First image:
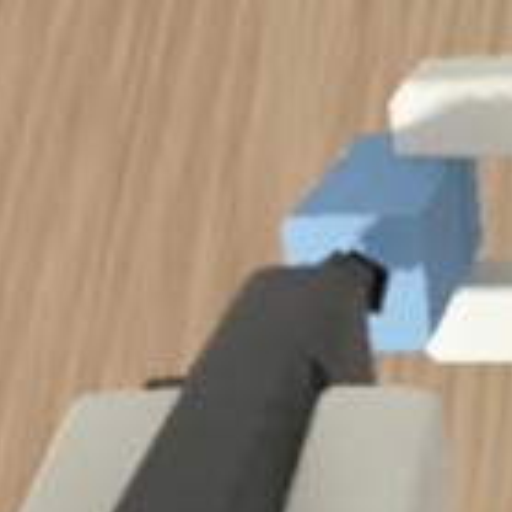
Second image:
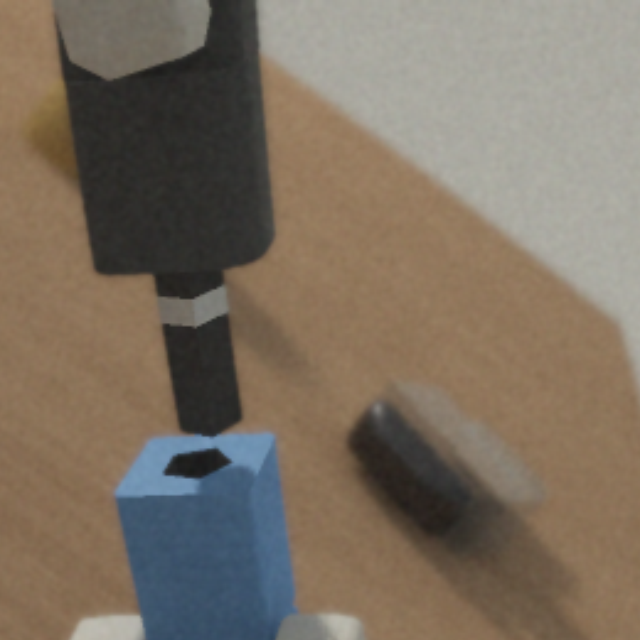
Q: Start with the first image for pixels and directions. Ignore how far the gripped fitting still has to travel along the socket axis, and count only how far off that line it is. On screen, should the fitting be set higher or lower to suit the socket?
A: lower

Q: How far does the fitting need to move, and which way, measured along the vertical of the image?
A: 2 mm toward the bottom

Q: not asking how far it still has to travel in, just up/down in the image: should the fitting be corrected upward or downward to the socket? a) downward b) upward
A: a

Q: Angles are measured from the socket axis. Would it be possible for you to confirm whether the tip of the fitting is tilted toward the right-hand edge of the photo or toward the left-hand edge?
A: It is tilted toward the left-hand edge.
